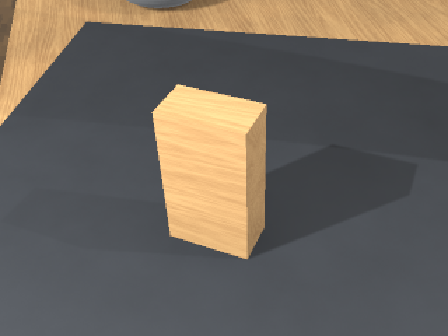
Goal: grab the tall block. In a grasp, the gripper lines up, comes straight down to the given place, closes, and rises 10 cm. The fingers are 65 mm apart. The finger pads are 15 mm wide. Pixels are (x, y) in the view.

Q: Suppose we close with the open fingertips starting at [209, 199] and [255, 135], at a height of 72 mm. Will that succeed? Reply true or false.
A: true
